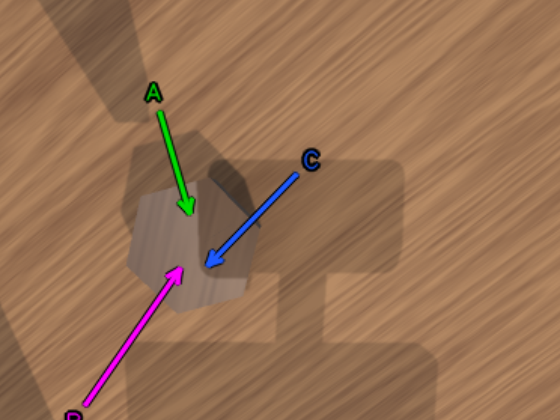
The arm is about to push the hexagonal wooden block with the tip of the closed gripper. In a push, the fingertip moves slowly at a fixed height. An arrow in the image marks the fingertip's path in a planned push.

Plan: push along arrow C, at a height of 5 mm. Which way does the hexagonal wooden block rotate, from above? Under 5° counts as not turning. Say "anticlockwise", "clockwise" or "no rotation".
clockwise
